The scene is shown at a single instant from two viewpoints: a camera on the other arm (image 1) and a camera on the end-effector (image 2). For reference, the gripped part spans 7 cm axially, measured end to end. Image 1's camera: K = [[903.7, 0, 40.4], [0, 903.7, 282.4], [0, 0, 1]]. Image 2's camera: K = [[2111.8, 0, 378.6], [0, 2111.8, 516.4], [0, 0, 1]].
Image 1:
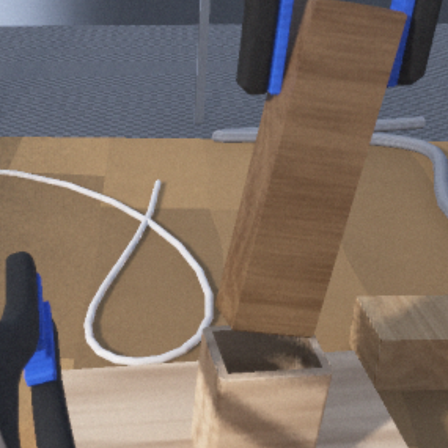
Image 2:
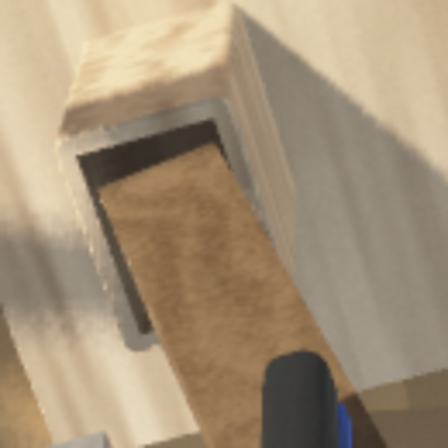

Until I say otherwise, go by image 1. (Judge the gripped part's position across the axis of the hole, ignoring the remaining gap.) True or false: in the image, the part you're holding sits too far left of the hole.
True
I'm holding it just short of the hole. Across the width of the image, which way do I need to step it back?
To the right.
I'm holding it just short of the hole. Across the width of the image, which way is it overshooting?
To the left.
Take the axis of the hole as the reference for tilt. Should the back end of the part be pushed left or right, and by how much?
Left, 6°
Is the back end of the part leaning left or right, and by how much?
Right, 6°
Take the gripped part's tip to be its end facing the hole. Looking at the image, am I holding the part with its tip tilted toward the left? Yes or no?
Yes
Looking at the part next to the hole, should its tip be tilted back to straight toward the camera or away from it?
Its tip should be tilted back away from the camera.
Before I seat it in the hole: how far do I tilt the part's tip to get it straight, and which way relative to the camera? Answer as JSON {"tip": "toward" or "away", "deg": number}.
{"tip": "away", "deg": 17}
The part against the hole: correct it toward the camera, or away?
toward the camera
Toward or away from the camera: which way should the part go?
Toward the camera
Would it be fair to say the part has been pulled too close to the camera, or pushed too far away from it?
pushed
